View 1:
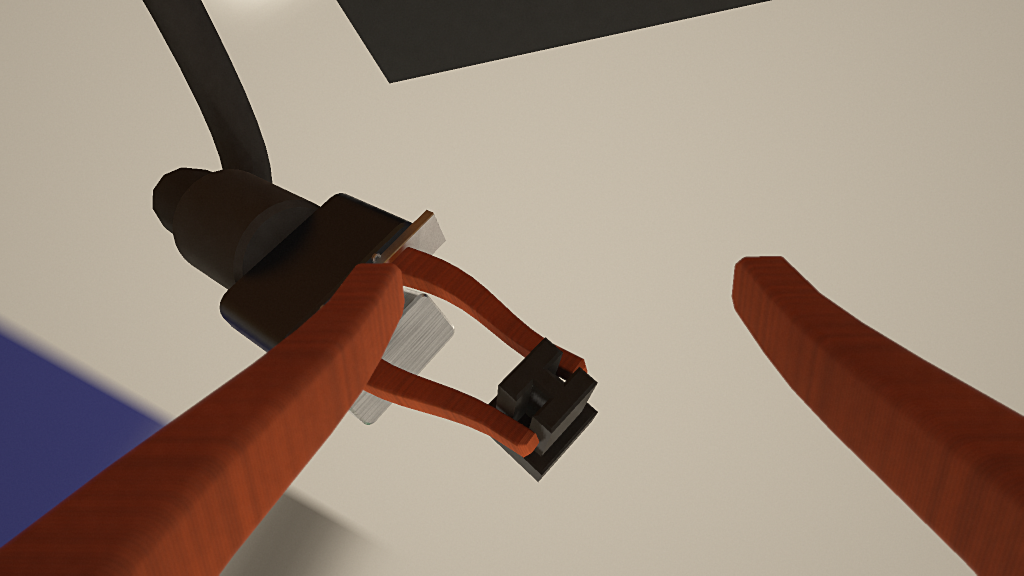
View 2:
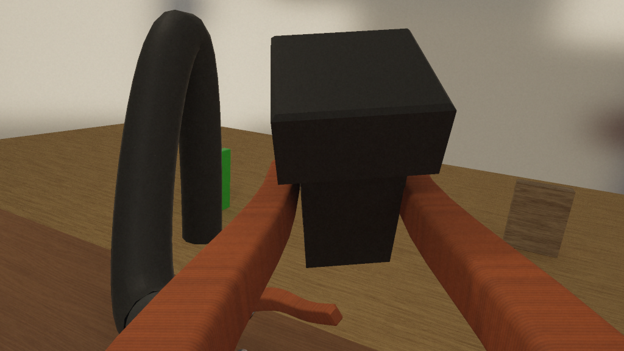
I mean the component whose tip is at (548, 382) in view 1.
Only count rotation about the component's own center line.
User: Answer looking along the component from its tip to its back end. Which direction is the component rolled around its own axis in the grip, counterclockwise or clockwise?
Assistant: Clockwise

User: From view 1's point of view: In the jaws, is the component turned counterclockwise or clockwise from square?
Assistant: Clockwise

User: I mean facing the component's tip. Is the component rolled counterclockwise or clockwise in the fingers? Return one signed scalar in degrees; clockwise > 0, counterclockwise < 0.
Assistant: 6
